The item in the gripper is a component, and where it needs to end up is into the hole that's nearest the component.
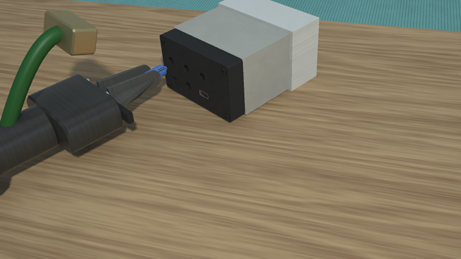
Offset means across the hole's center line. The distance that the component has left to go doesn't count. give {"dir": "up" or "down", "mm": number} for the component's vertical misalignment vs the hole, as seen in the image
{"dir": "down", "mm": 5}
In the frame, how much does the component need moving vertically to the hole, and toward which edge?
5 mm, toward the top edge
